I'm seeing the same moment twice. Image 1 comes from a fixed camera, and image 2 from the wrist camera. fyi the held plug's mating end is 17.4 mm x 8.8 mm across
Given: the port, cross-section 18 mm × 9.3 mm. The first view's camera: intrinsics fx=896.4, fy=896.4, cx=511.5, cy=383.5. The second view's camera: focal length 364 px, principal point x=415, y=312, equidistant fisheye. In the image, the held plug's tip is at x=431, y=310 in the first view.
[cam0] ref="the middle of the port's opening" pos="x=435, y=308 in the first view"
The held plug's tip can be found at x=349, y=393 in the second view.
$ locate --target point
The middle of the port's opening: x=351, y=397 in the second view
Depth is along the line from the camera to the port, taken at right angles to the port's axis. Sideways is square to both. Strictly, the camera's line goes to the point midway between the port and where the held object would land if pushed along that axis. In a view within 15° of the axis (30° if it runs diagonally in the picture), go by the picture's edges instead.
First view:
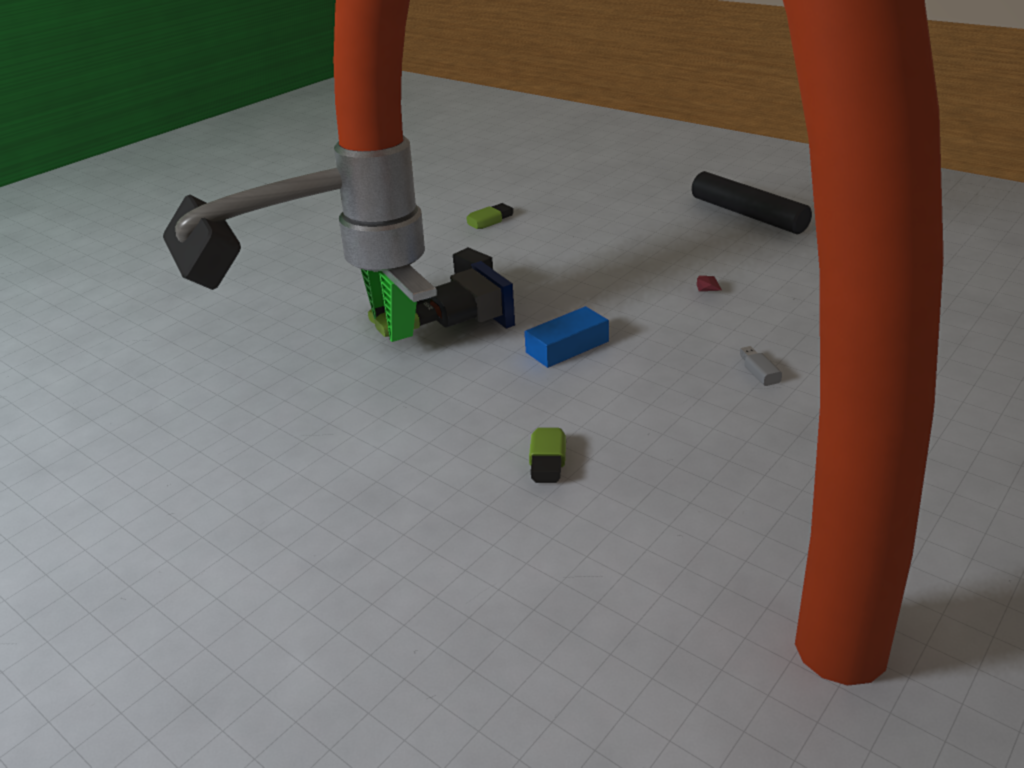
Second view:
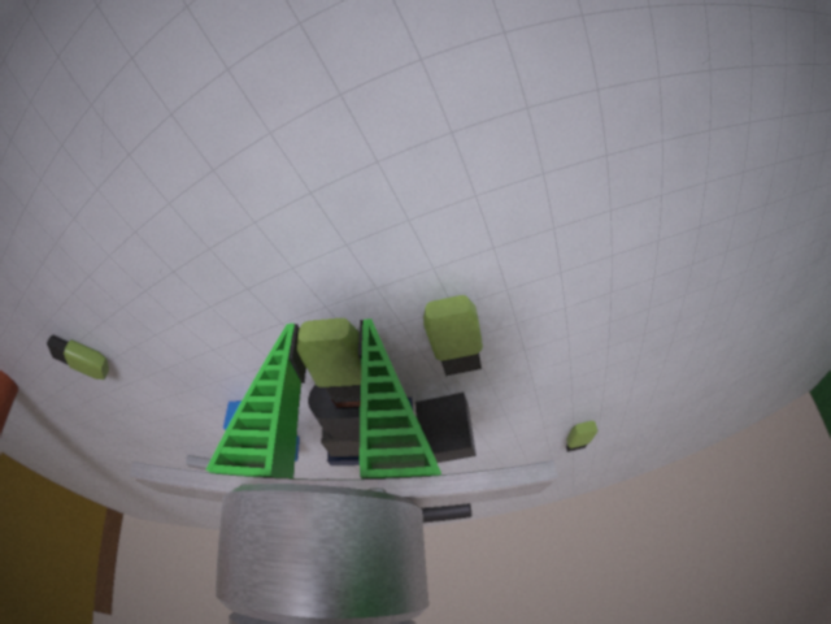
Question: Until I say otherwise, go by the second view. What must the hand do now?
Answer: It's lined up and straight, so slide it straight in.
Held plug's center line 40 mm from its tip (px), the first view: x=383, y=326
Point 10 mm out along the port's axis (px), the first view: x=423, y=312
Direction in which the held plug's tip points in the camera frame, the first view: [0.85, -0.33, 0.41]
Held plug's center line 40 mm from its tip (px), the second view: x=325, y=334
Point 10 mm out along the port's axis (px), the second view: x=346, y=385
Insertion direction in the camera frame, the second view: [0.06, 0.67, 0.74]
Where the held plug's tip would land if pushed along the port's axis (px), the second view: x=351, y=396
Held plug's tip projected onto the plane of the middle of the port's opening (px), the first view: x=435, y=308
